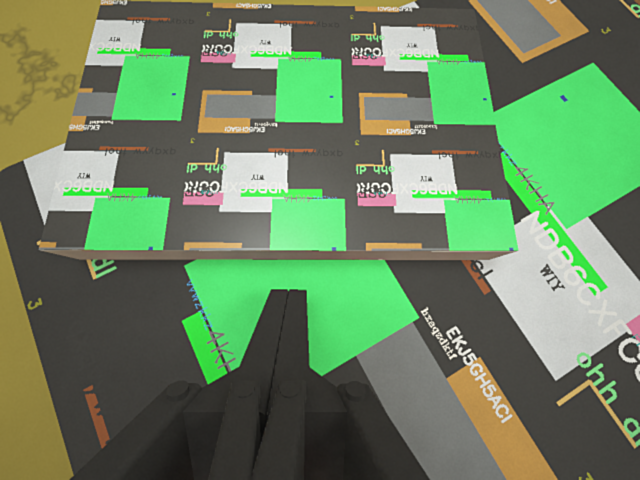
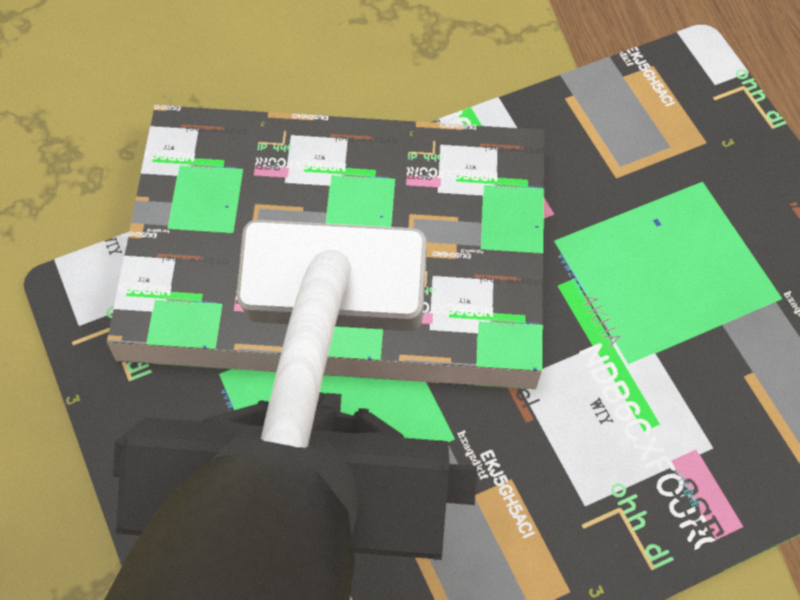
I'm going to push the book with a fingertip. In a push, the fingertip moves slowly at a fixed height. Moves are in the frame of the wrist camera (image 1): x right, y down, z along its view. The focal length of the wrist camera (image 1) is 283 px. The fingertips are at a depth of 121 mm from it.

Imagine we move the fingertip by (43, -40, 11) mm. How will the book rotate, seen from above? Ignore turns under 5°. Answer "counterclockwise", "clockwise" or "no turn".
counterclockwise

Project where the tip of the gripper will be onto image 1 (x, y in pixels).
(383, 221)

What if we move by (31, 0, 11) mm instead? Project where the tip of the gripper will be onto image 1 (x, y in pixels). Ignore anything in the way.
(359, 306)

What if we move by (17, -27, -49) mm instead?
(335, 255)

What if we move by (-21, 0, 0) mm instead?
(239, 312)
